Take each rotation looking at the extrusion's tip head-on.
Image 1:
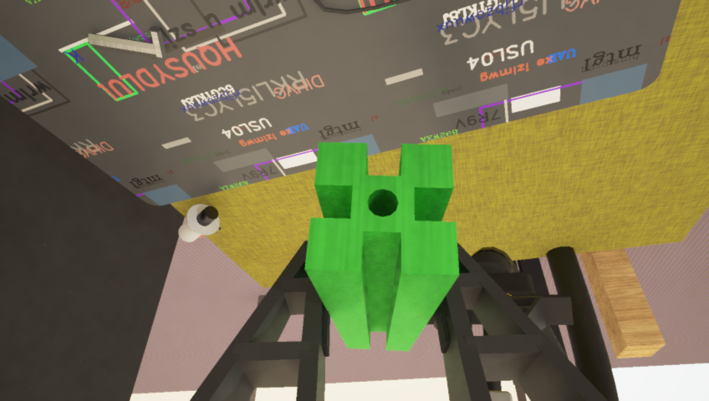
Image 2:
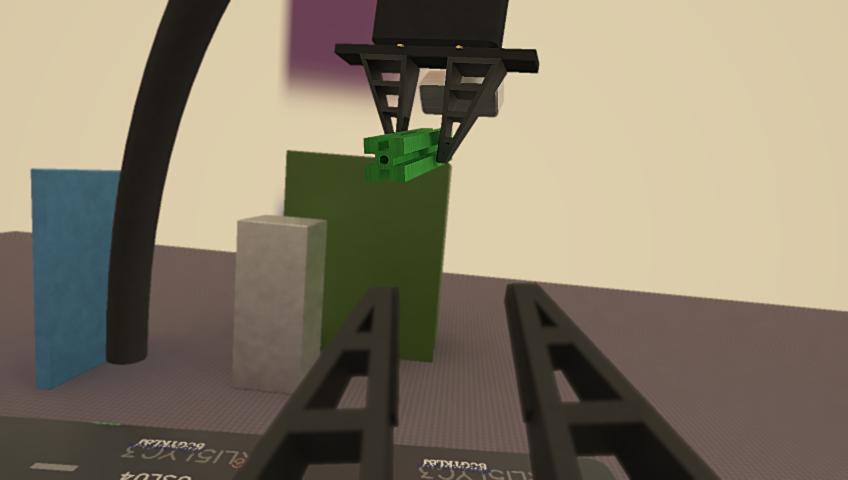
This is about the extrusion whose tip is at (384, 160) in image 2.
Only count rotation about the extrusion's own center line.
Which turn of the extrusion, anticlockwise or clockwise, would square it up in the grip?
clockwise
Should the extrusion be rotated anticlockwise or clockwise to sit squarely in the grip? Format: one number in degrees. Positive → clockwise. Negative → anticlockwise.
+5
